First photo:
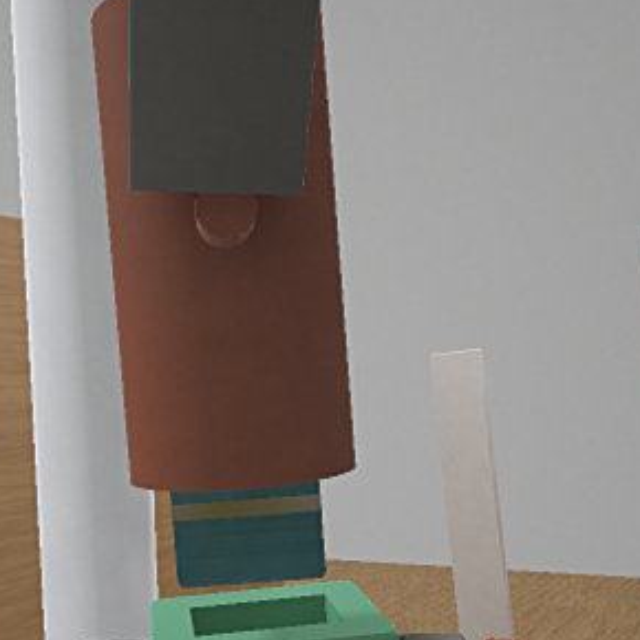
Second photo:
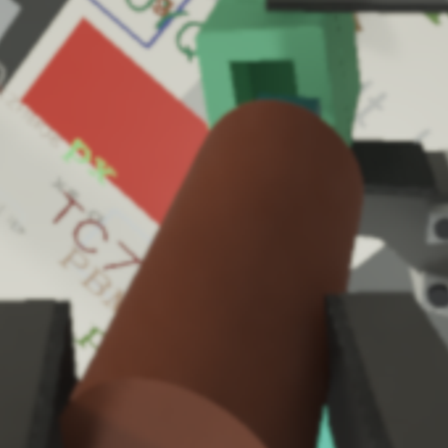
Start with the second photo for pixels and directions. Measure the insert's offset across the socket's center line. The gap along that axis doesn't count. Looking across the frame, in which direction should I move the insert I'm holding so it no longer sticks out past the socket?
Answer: To the left.
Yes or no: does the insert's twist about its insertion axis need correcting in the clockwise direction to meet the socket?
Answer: No
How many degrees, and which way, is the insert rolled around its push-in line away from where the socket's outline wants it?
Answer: 5° clockwise.
